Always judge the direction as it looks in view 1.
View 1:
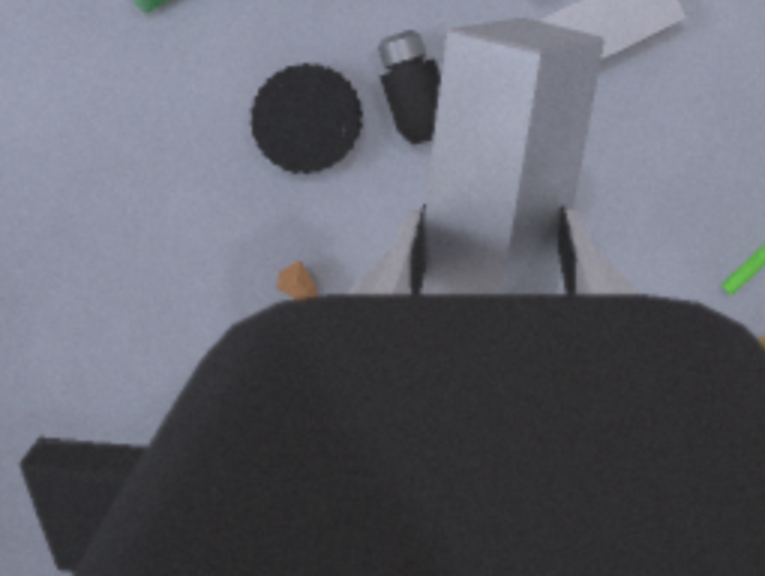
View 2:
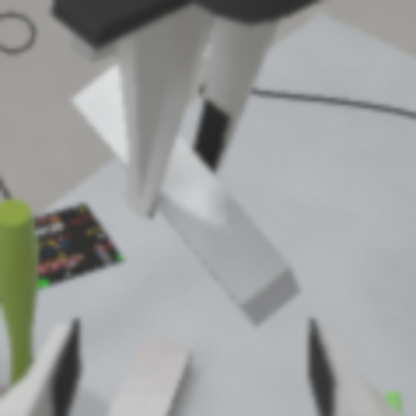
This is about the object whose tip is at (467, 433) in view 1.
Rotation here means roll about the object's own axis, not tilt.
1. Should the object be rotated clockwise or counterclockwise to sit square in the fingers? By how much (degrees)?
counterclockwise, 30.4°
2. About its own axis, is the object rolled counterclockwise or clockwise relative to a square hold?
clockwise
